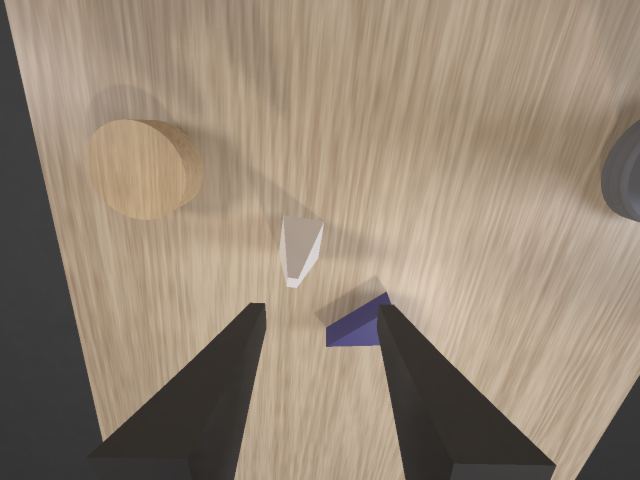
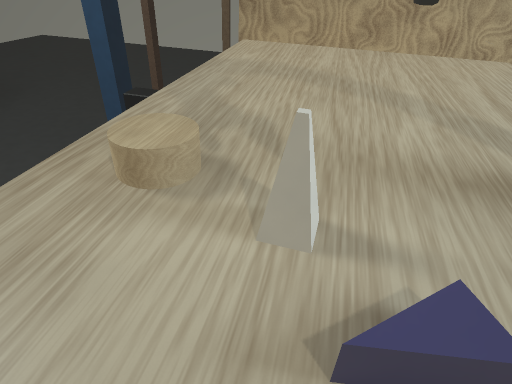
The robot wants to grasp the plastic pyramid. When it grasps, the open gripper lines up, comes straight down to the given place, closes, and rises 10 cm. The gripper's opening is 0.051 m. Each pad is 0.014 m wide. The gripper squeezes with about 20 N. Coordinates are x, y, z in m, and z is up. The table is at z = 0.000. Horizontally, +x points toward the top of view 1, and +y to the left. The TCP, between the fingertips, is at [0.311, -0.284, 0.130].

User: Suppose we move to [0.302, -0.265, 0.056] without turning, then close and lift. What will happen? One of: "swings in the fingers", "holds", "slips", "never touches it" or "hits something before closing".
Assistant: holds

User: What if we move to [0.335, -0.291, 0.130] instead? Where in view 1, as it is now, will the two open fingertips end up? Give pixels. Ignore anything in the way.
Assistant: [279, 268] and [398, 269]

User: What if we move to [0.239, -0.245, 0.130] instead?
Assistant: [203, 425] and [297, 427]
